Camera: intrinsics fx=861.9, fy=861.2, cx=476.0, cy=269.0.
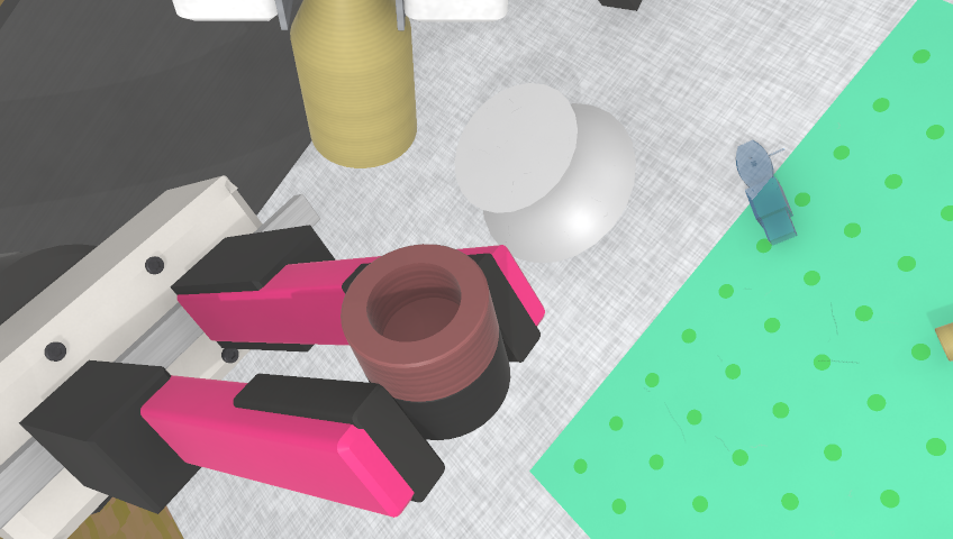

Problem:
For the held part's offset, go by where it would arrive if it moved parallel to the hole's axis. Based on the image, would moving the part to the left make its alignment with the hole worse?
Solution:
No

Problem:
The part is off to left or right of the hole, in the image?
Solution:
Right

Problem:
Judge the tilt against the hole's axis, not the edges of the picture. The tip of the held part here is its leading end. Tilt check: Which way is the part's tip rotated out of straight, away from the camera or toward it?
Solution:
The tip is rotated 7° away from the camera.

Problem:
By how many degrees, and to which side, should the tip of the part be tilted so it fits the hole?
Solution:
9° to the right

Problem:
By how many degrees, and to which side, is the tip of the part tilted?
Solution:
9° to the left

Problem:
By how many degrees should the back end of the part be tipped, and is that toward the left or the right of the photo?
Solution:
9°, toward the left.

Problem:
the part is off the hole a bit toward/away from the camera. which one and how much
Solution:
away, 4.6 mm

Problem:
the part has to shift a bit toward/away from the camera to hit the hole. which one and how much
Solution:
toward, 4.6 mm
